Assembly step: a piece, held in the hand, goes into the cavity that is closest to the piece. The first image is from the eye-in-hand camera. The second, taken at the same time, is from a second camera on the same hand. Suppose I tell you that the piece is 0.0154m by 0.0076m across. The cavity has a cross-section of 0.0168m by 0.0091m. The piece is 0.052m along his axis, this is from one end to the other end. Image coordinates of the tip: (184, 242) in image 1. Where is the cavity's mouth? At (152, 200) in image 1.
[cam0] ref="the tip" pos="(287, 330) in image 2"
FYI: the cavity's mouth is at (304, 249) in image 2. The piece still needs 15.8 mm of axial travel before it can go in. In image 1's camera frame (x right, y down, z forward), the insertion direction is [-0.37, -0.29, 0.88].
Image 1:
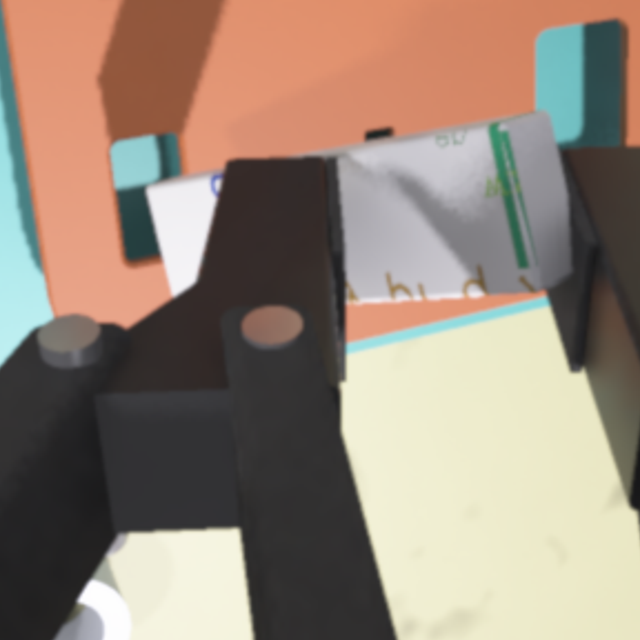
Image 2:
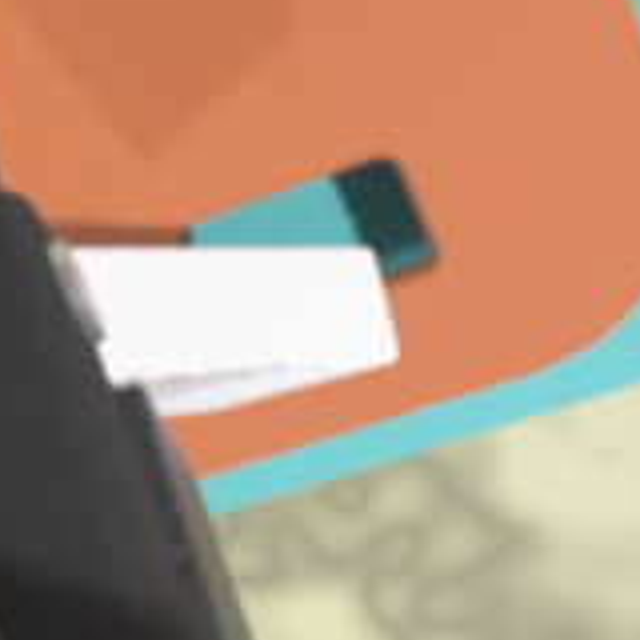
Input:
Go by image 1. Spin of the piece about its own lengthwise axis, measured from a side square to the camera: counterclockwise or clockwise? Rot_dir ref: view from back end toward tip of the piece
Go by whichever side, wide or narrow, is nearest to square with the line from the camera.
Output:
Counterclockwise

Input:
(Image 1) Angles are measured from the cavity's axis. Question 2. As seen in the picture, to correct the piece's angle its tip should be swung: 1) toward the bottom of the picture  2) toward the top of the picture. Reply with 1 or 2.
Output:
2

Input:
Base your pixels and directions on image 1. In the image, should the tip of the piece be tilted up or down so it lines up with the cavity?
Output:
up

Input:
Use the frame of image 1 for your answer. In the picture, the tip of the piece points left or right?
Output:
left

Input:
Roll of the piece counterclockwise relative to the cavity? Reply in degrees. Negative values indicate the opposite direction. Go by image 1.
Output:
0

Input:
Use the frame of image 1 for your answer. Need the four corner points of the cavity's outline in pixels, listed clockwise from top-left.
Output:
(109, 144), (179, 132), (193, 253), (126, 266)

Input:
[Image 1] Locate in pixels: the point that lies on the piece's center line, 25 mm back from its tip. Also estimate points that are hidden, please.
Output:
(332, 224)

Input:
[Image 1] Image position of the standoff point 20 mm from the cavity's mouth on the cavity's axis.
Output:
(193, 252)

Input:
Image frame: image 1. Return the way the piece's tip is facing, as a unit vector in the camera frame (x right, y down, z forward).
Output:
[-0.71, 0.10, 0.70]

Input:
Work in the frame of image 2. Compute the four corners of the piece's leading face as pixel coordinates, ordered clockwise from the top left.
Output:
(188, 310), (368, 254), (394, 353), (211, 403)

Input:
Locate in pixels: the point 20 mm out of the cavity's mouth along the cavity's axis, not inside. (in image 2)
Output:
(277, 355)

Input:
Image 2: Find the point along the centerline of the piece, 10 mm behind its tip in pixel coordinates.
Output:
(204, 335)

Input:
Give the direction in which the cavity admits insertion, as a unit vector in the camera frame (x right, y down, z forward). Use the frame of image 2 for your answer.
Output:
[0.30, -0.34, 0.89]

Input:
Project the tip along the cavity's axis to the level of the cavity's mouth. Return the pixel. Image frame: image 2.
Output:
(308, 249)

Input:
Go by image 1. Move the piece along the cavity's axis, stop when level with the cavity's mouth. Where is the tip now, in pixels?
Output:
(152, 202)
